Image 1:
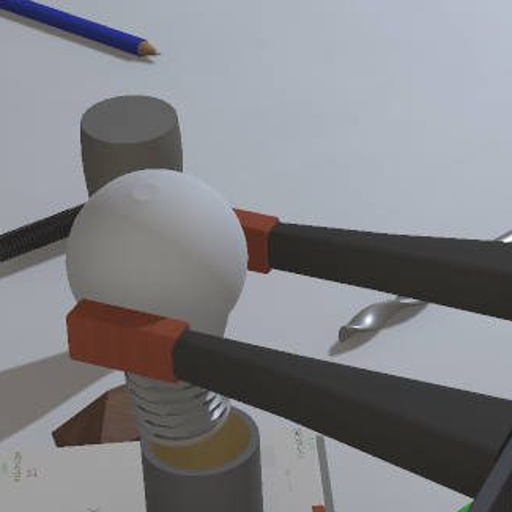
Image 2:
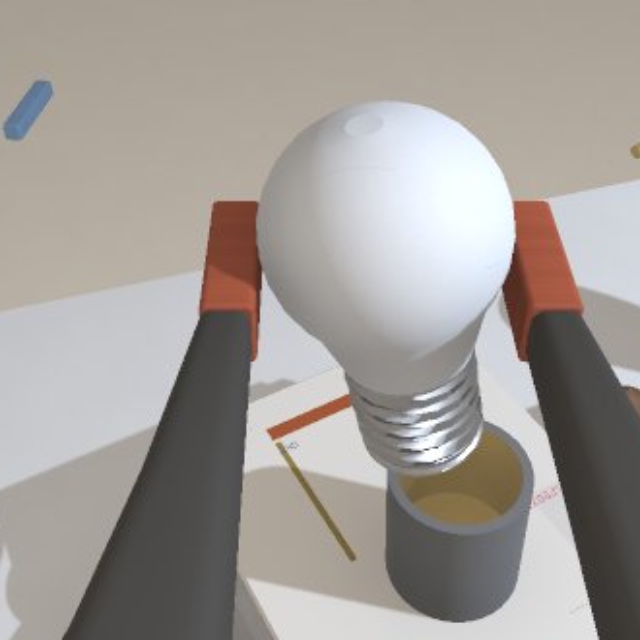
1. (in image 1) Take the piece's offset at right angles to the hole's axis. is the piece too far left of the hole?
yes
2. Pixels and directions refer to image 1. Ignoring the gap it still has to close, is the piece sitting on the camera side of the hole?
Yes
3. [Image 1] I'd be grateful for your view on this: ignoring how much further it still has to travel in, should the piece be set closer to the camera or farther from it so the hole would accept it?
farther
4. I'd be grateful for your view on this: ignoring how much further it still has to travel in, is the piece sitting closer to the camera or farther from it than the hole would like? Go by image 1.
closer
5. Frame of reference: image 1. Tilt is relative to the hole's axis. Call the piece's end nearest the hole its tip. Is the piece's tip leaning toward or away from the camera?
It's leaning away from the camera.
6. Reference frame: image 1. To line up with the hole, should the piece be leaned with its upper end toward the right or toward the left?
Its upper end should be leaned toward the right.
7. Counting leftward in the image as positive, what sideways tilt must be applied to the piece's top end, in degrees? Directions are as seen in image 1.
-3°
